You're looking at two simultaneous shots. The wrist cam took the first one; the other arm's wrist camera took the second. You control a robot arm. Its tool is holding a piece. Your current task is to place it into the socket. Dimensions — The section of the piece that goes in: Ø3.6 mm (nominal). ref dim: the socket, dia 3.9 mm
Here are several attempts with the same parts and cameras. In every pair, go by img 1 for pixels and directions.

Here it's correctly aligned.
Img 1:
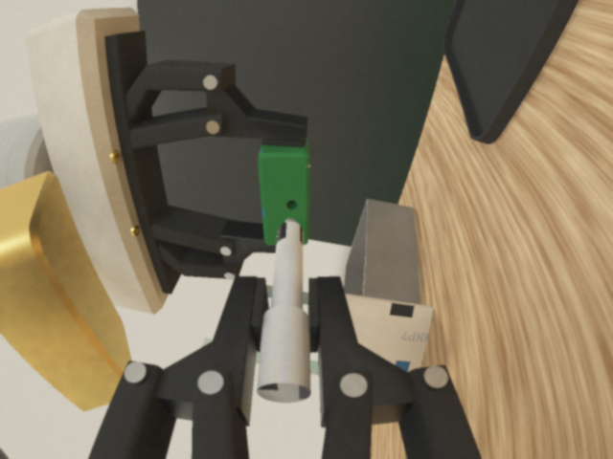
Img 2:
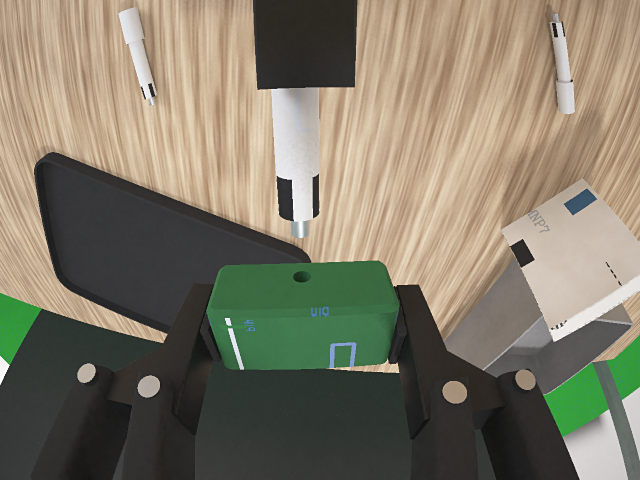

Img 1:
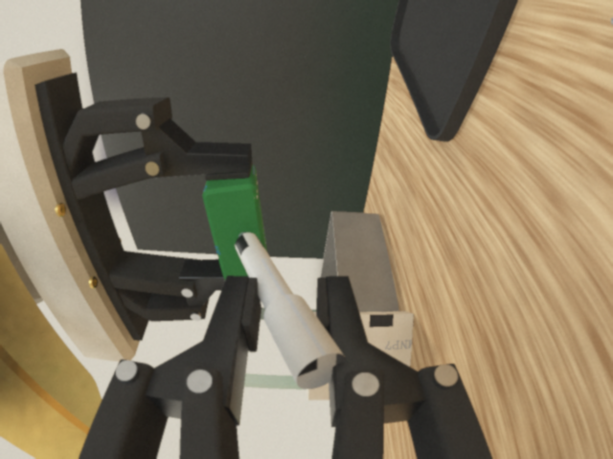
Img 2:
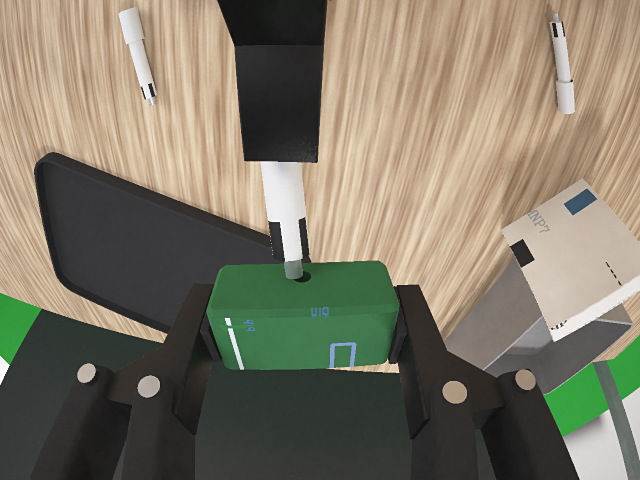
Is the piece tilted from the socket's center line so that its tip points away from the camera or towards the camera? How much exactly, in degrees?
7° away
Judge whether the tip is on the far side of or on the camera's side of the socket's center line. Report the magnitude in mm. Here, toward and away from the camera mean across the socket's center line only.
1.5 mm to the camera's side
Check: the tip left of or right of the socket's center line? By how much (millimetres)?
0.7 mm left
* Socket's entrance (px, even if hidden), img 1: [245, 239]
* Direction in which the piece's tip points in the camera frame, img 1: [-0.41, -0.43, 0.80]

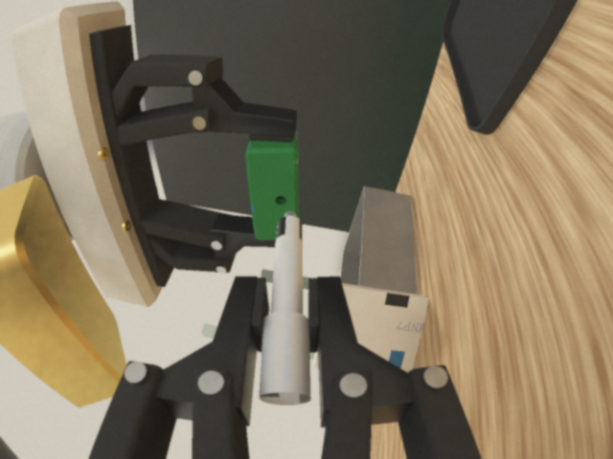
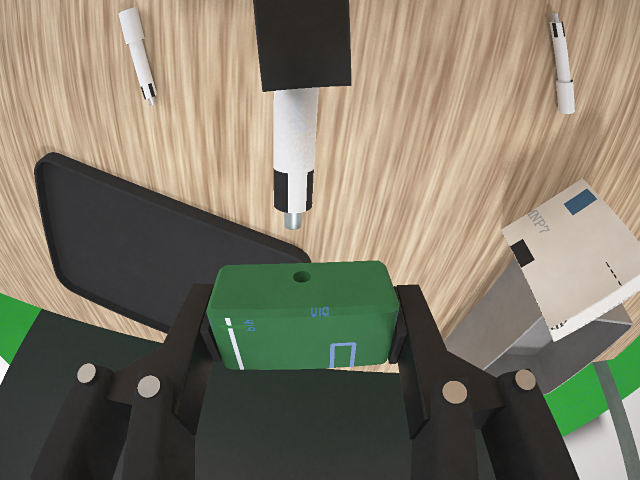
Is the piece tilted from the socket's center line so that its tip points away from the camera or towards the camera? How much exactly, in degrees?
3° towards
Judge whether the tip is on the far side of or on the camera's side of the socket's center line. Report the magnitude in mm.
1.8 mm to the camera's side
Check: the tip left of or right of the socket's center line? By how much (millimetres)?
3.4 mm right
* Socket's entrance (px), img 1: [280, 200]
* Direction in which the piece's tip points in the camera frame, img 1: [-0.01, -0.68, 0.73]

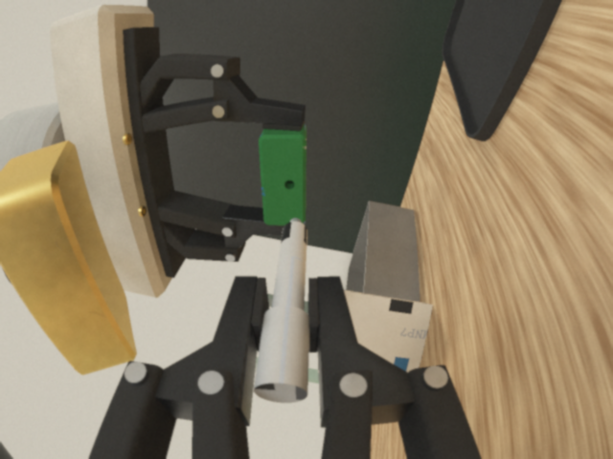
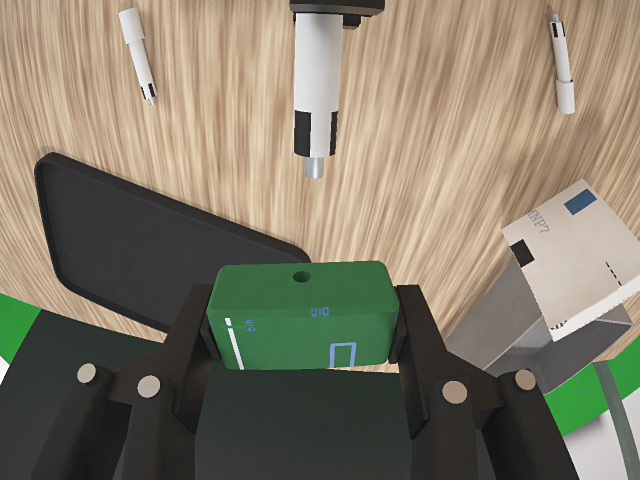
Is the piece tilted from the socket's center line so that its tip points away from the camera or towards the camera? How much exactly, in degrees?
2° towards
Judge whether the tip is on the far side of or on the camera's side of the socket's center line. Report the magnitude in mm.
2.6 mm to the far side
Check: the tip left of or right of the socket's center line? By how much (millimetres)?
3.5 mm right
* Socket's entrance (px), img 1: [289, 184]
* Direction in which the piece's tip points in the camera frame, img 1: [0.03, -0.60, 0.80]

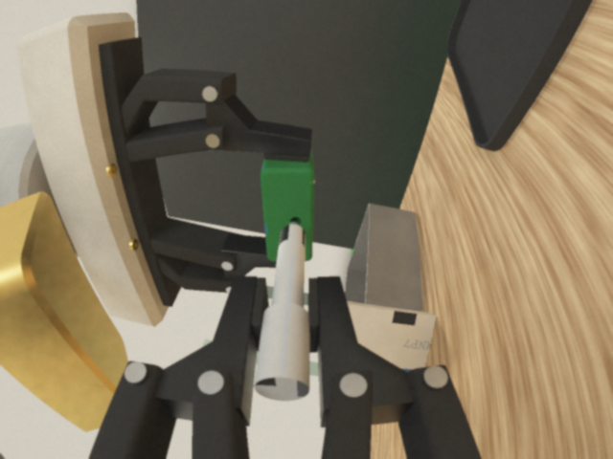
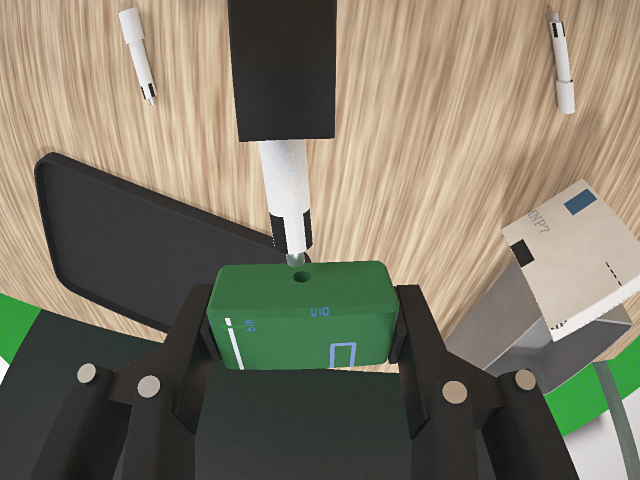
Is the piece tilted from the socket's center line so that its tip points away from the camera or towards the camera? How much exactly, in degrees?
3° away
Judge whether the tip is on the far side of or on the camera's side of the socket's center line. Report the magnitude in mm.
1.0 mm to the camera's side
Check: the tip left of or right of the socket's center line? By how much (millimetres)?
0.6 mm left
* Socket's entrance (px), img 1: [295, 221]
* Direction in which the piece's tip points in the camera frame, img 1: [0.01, -0.55, 0.83]

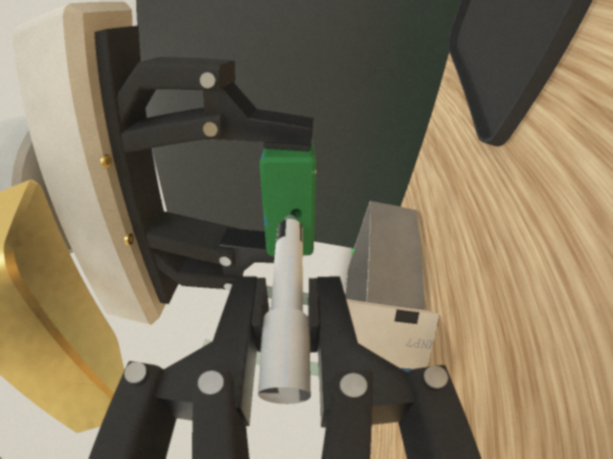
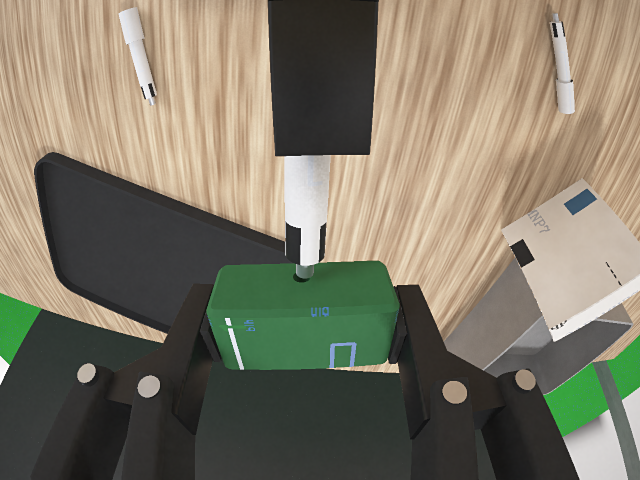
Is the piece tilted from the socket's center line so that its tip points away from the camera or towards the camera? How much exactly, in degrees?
3° towards
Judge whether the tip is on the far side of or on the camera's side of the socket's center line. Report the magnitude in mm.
0.7 mm to the far side
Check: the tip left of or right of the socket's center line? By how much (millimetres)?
1.8 mm left
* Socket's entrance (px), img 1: [296, 213]
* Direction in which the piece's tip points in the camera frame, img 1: [-0.01, -0.63, 0.77]
